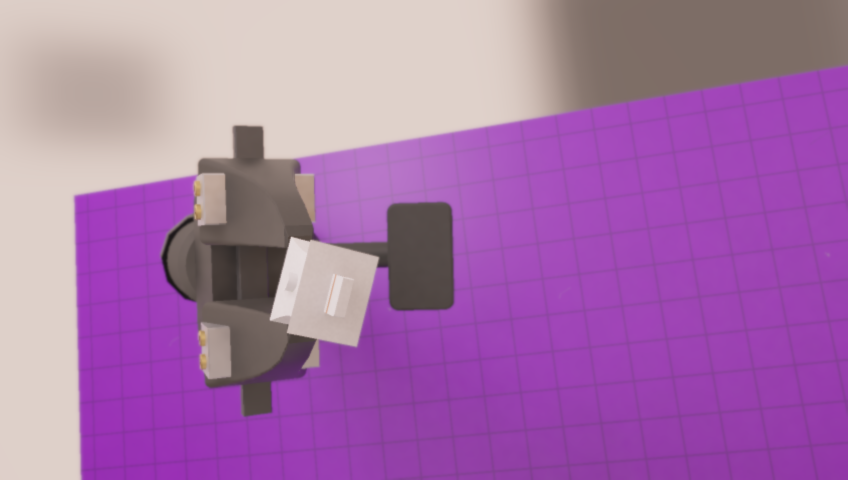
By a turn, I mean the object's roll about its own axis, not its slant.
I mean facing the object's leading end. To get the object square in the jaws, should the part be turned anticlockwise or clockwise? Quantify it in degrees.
anticlockwise, 16.0 deg
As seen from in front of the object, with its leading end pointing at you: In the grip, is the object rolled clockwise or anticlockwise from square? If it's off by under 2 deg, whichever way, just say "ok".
clockwise
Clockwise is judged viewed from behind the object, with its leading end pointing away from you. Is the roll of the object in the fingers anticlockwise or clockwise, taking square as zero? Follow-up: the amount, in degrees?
anticlockwise, 16.0 deg
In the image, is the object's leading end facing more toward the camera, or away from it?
toward
